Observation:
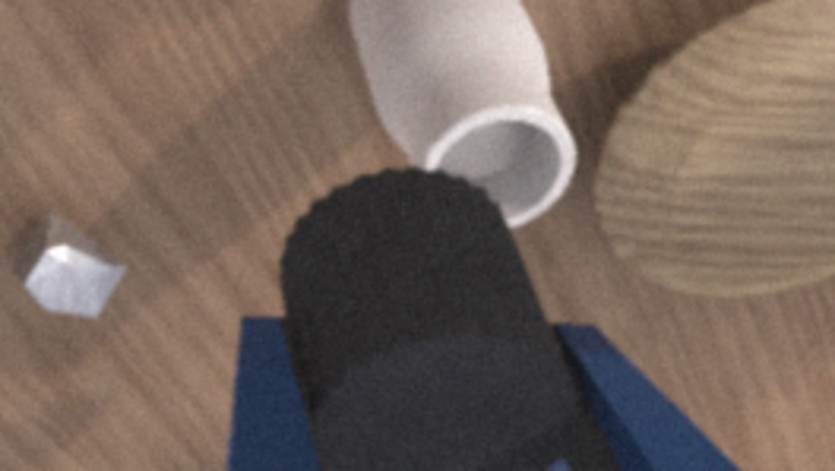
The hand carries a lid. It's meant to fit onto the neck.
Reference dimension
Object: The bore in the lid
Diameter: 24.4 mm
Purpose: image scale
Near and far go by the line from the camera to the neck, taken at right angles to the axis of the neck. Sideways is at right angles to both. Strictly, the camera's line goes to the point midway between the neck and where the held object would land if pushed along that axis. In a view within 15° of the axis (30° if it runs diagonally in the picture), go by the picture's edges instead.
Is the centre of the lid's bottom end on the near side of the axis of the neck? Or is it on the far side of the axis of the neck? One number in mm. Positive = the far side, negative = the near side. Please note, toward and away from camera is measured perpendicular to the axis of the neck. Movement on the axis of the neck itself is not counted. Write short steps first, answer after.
Leading end at (393, 261), neck at (497, 173)
Gap along the axis ≈ 27.2 mm
Pushed straight on, it lands at (361, 148)
Its miss has a component of 69.6 px to the near side
Scale that way ≈ 5.38 px/mm
Offset = 69.6 / 5.38 = 12.9 mm
Answer: -12.9
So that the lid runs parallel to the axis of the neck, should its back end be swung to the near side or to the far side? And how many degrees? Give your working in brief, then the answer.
Leading end at (393, 261)
30 mm back along its center line: (438, 424)
If it were straight, that would be at (438, 424)
The difference has a component of 0.0 px to the far side
At about 6.02 px/mm, that's 0.0 / 6.02 = 0.0 mm
Its back end leans asin(0.0 / 30) = 0° that way
Answer: 0°
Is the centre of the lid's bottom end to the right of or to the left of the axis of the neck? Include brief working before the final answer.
Leading end at (393, 261), neck at (497, 173)
Gap along the axis ≈ 27.2 mm
Pushed straight on, it lands at (361, 148)
Its miss has a component of 119.8 px left
Scale that way ≈ 6.99 px/mm
Offset = 119.8 / 6.99 = 17.1 mm
Answer: Left
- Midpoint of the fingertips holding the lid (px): (409, 339)
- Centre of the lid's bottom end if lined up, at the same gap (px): (544, 287)
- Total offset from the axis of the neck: 21.5 mm
